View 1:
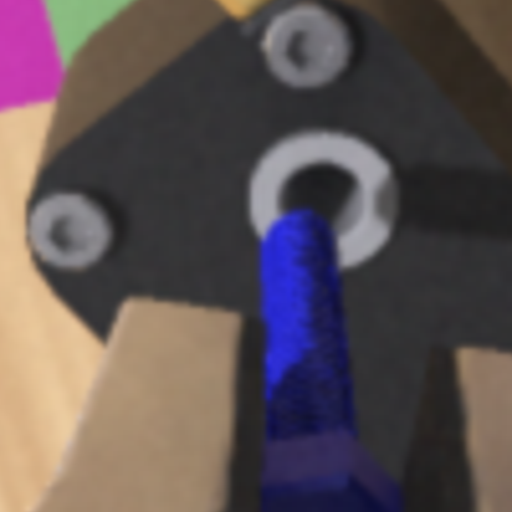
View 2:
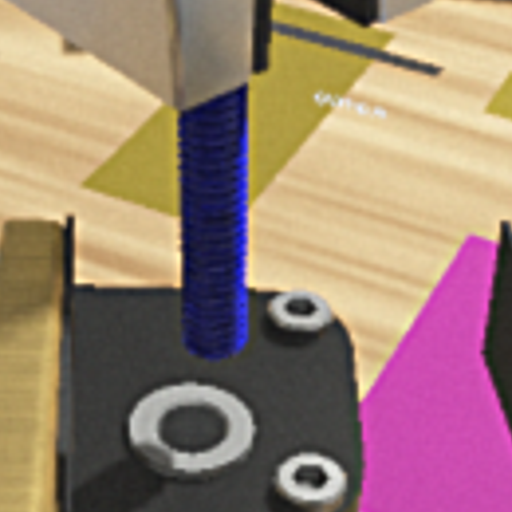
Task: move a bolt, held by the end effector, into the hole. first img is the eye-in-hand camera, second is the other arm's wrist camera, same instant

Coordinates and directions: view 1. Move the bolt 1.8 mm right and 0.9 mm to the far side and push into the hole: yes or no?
Yes. It's already straight, so go ahead.
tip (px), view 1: (300, 245)
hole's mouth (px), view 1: (323, 203)
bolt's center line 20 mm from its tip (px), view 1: (307, 372)
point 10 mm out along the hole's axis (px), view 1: (324, 256)
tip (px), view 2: (214, 340)
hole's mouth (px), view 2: (191, 426)
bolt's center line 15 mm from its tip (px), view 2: (213, 209)
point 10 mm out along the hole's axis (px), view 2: (193, 347)
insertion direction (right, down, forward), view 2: [-0.02, 0.80, 0.60]
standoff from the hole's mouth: 10.2 mm
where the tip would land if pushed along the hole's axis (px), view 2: (211, 420)
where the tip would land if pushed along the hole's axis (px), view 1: (301, 192)
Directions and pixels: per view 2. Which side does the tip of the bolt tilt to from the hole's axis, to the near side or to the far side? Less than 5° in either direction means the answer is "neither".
neither
